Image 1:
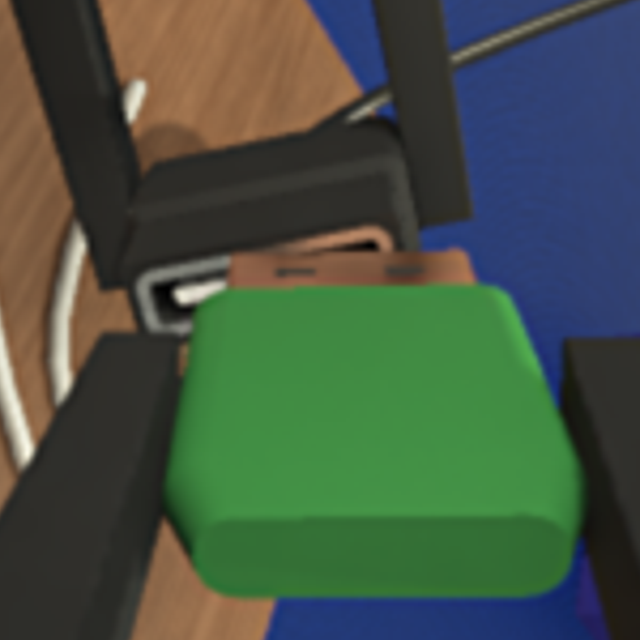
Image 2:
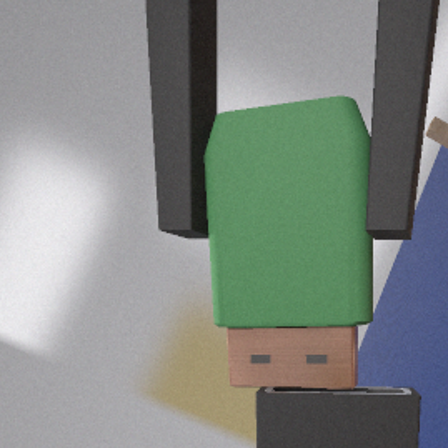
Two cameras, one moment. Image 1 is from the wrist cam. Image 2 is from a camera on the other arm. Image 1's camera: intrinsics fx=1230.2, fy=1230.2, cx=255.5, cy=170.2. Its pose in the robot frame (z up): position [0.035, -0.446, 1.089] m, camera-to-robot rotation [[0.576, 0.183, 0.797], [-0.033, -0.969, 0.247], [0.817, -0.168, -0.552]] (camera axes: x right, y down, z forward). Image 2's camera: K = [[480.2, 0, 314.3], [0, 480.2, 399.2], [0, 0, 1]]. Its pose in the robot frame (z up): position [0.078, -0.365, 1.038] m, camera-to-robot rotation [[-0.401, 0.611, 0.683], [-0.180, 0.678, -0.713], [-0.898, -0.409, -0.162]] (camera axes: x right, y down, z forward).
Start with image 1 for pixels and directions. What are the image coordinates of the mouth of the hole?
(266, 283)
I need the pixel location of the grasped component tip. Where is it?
(347, 273)
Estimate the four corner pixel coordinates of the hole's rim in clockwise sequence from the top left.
(146, 283), (377, 237), (388, 282), (159, 327)
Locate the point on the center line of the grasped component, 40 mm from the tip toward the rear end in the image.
(376, 512)
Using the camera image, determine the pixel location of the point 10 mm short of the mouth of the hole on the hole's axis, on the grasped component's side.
(261, 327)
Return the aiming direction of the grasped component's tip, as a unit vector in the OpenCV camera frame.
[0.02, -0.31, 0.95]
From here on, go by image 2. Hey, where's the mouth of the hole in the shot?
(337, 390)
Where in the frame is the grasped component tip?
(293, 385)
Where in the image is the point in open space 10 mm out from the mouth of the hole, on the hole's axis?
(338, 333)
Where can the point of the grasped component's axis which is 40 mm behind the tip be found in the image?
(285, 144)
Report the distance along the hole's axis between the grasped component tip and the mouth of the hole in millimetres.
1 mm
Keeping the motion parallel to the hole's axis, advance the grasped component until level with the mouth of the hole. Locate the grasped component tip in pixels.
(293, 388)
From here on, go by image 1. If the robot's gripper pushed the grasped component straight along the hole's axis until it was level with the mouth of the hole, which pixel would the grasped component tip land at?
(347, 271)
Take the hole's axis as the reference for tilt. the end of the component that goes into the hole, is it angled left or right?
left
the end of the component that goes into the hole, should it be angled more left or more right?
right
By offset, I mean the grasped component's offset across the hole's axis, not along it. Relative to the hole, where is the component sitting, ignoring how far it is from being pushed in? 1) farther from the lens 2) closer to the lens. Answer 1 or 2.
2
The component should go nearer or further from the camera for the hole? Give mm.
Further, 2 mm.
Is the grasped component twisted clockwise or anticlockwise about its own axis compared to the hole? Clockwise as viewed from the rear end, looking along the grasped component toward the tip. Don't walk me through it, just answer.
clockwise
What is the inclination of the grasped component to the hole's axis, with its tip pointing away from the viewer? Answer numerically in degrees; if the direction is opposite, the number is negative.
0
